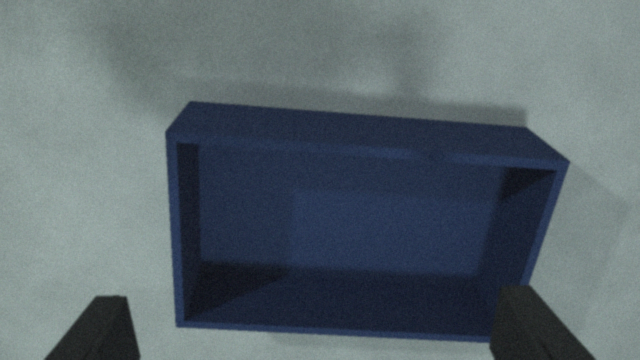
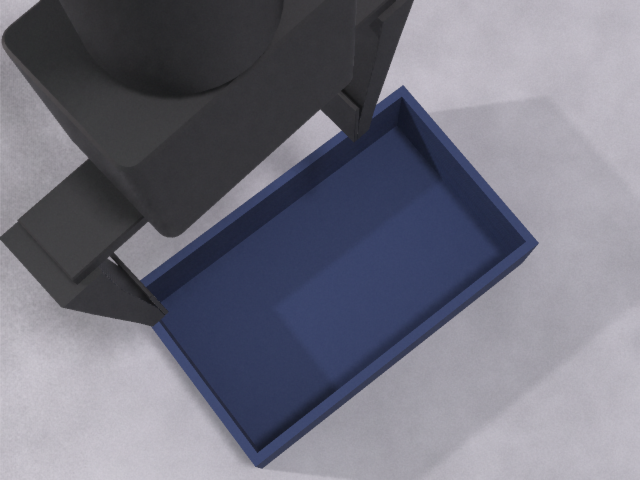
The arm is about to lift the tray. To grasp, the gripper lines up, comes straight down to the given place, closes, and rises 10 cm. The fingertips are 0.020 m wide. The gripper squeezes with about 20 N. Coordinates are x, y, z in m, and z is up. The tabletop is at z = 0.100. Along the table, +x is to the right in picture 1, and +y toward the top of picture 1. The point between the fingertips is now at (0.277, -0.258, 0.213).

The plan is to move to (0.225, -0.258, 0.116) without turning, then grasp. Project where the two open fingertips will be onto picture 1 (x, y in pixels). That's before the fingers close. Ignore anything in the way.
(88, 171) and (299, 167)

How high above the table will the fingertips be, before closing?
0.016 m

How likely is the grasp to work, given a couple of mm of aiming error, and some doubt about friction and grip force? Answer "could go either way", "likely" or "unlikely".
likely

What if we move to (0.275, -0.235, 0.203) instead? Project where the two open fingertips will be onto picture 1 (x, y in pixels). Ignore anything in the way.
(124, 227) and (485, 219)

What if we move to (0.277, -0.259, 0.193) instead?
(157, 277) and (468, 270)

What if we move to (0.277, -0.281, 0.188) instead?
(172, 323) and (454, 316)

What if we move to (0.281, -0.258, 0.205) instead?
(158, 303) and (495, 295)

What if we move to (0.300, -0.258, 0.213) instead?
(226, 324) and (582, 315)

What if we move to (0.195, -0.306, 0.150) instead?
(4, 309) and (226, 303)
